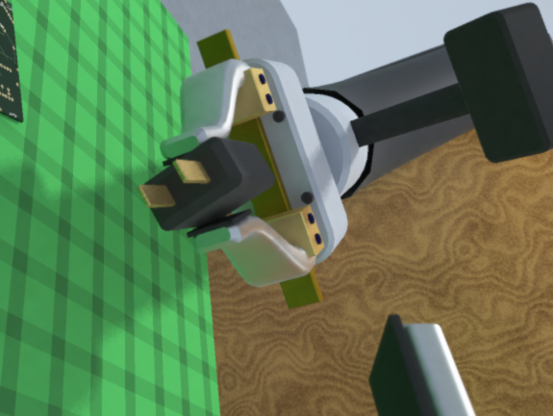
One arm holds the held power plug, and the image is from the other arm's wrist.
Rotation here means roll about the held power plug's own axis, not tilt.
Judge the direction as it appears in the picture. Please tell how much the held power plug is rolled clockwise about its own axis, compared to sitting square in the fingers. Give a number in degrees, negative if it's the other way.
-14
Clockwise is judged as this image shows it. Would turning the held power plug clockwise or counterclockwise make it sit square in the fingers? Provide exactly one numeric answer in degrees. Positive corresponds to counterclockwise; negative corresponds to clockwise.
-14
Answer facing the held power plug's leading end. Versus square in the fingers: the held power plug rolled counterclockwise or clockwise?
counterclockwise
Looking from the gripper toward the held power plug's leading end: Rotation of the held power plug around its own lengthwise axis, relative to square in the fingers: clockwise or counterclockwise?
clockwise
